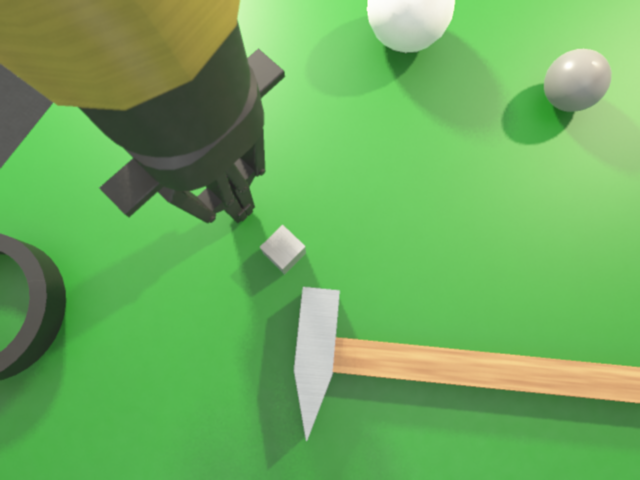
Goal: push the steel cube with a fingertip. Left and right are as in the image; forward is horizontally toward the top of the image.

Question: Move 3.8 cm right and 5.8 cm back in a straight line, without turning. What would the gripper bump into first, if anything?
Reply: The steel cube
